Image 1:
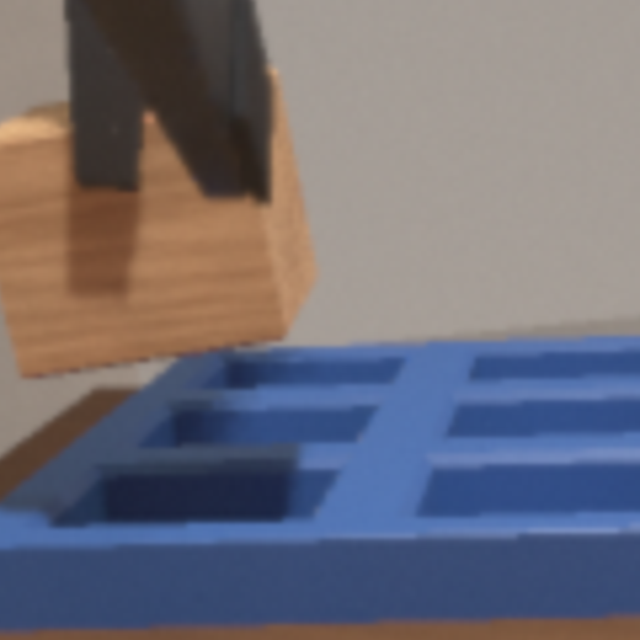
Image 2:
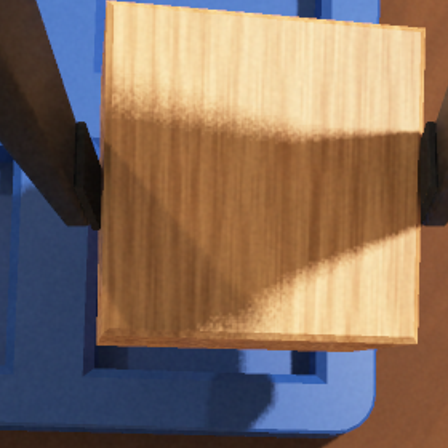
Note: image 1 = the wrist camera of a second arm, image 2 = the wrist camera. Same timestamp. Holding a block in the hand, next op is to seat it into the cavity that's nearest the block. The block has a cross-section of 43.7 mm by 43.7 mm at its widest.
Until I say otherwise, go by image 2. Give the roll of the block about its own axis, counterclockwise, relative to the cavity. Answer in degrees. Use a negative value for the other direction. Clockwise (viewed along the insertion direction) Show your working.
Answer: Across its leading end, its midline runs from [104, 215] to [344, 227]
Matched to the cavity, that would run from [104, 213] to [344, 229]
So it's rolled about 1° counterclockwise
Answer: 1
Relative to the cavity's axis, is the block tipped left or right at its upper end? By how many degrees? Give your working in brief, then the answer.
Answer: Leading end at [227, 222]
30 mm back along its center line: [258, 188]
If it were straight, that would be at [239, 162]
The difference has a component of 19.3 px right
At about 7.01 px/mm, that's 19.3 / 7.01 = 2.8 mm
Its upper end leans asin(2.8 / 30) = 5° that way, so its leading end points left
Answer: 5 degrees right
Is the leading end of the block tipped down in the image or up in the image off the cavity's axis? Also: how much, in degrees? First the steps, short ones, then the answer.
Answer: Leading end at [227, 222]
30 mm back along its center line: [258, 188]
If it were straight, that would be at [239, 162]
The difference has a component of 24.1 px down in the image
At about 6.86 px/mm, that's 24.1 / 6.86 = 3.5 mm
Its upper end leans asin(3.5 / 30) = 7° that way, so its leading end points up in the image
Answer: 7 degrees up
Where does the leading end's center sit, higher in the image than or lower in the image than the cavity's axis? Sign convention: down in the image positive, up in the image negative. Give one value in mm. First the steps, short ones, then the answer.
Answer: Leading end at [227, 222], cavity at [209, 260]
Gap along the axis ≈ 28.6 mm
Pushed straight in, it lands at [219, 261]
Its miss has a component of 1.0 px down in the image
Scale that way ≈ 4.89 px/mm
Offset = 1.0 / 4.89 = 0.2 mm
Answer: 0.2
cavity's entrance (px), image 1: [195, 490]
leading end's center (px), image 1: [178, 328]
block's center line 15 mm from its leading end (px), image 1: [158, 241]
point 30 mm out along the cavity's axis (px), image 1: [181, 318]
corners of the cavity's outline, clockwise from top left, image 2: [100, 147], [320, 158], [317, 374], [93, 367]
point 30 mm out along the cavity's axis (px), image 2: [215, 218]
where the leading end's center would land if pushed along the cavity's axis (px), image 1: [192, 492]
